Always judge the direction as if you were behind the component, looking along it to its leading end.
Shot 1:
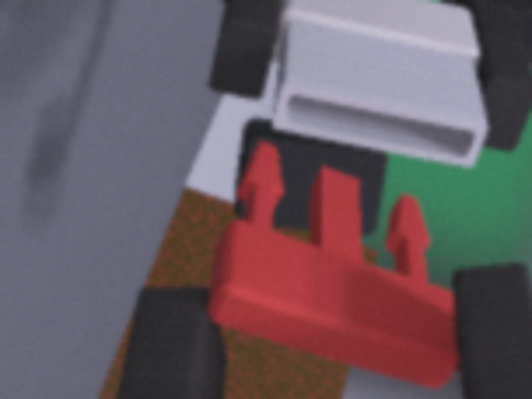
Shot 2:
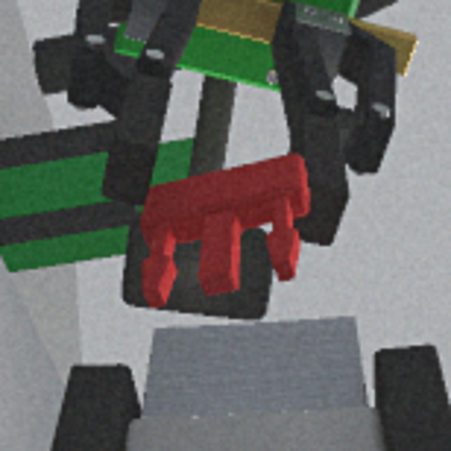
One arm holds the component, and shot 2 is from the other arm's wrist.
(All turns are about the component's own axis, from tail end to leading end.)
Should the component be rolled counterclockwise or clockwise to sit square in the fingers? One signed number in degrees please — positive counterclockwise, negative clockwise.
30
